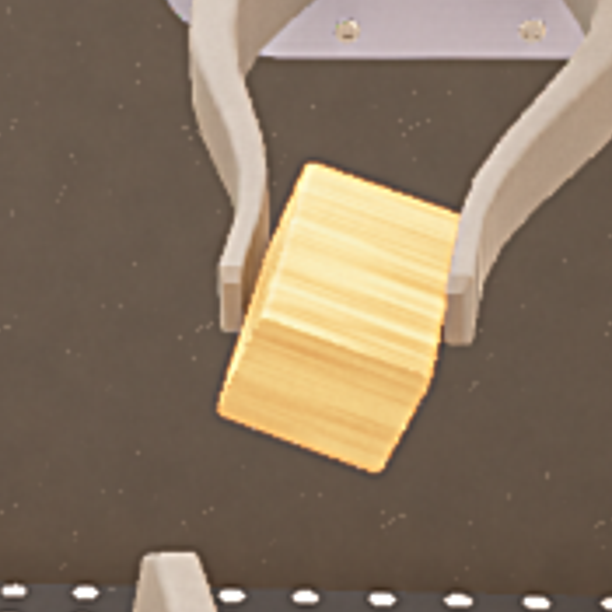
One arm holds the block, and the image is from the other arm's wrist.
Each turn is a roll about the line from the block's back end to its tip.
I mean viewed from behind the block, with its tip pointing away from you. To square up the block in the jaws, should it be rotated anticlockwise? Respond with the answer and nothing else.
No

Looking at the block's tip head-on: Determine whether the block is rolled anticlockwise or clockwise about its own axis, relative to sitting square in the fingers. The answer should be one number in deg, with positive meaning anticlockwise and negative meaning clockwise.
-22

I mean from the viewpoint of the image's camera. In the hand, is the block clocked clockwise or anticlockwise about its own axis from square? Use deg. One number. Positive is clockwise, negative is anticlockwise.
22

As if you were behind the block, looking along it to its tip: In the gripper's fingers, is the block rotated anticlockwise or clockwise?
Anticlockwise
